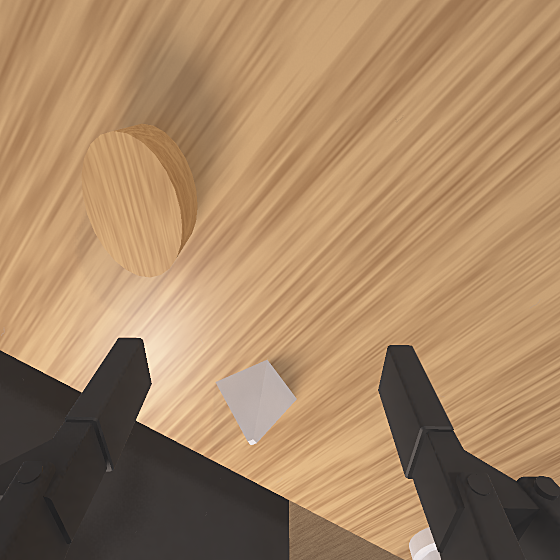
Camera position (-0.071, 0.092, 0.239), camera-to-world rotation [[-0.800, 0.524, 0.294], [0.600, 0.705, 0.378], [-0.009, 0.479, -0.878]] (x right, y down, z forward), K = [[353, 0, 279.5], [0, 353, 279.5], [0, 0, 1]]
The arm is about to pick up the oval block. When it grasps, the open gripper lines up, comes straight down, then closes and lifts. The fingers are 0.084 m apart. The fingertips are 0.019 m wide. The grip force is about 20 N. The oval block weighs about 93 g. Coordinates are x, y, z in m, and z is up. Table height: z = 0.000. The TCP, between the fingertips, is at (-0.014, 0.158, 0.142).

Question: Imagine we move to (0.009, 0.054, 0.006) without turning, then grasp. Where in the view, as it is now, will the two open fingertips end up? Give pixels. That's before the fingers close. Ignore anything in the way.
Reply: (69, 118) and (209, 123)

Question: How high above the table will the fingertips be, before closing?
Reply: 0.006 m

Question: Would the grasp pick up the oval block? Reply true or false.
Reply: false
